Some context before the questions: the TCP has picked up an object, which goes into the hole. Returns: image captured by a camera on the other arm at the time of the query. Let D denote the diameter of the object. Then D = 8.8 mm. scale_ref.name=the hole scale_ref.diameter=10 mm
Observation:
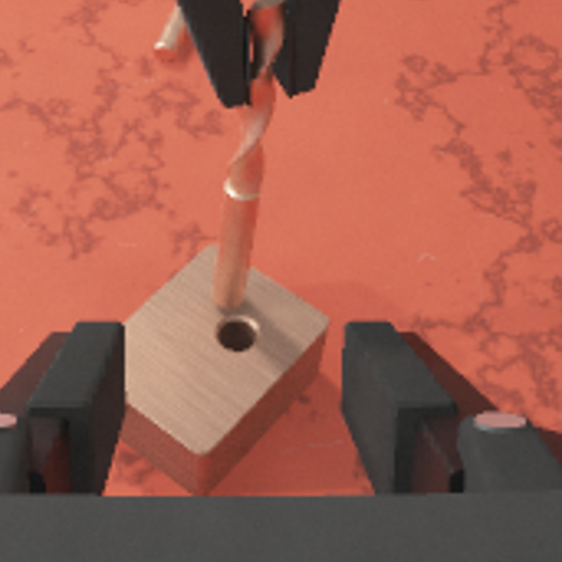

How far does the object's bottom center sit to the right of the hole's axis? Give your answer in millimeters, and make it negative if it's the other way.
-3.4
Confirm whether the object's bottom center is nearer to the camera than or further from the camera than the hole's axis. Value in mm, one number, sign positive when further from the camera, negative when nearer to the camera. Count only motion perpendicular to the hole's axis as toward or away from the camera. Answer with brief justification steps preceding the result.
Bottom at (228, 297), hole at (237, 333)
Gap along the axis ≈ 1.2 mm
Pushed straight in, it lands at (227, 299)
Its miss has a component of 32.7 px further from the camera
Scale that way ≈ 3.07 px/mm
Offset = 32.7 / 3.07 = 10.7 mm
=> 10.7
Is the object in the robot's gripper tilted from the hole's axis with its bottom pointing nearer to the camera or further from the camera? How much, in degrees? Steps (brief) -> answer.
If it were straight, the object would be seen about 36° from end-on
It's seen about 38° from end-on
Its rear end leans 38 - 36 = 2° further from the camera, so its bottom points nearer to the camera
=> nearer, 2°
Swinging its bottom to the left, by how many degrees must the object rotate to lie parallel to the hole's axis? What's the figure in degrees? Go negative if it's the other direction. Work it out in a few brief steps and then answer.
Bottom at (228, 297)
50 mm back along its center line: (246, 165)
If it were straight, that would be at (237, 168)
The difference has a component of 8.2 px to the right
At about 4.34 px/mm, that's 8.2 / 4.34 = 1.9 mm
Its rear end leans asin(1.9 / 50) = 2° that way, so its bottom points to the left
=> -2
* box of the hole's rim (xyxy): [218, 318, 256, 349]
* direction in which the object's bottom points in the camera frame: [-0.07, 0.58, 0.81]
